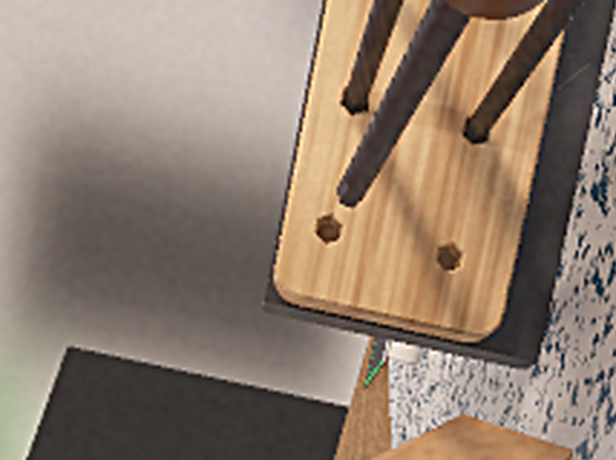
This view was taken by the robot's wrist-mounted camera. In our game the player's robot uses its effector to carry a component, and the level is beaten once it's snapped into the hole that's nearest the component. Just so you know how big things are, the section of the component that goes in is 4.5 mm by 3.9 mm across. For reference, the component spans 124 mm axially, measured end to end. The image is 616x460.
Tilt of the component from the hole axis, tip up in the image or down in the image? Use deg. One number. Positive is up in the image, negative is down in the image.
-1
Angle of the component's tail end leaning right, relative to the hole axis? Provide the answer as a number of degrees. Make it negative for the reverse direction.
+3
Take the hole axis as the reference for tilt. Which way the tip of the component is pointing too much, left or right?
It points too much to the left.
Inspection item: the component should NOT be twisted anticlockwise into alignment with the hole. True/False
True
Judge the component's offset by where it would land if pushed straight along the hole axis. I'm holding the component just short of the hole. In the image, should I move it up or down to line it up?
up
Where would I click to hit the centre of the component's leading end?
(349,195)
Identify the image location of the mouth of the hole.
(329,229)
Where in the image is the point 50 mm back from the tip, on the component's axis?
(413,77)
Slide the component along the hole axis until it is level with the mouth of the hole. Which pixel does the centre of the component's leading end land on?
(327,246)
